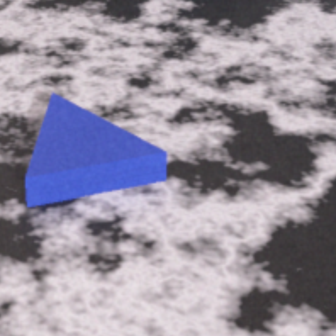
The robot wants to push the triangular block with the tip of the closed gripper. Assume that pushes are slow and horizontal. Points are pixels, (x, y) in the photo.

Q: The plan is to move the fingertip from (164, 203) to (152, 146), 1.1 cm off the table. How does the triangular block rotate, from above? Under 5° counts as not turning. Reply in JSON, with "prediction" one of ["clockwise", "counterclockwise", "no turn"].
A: {"prediction": "counterclockwise"}
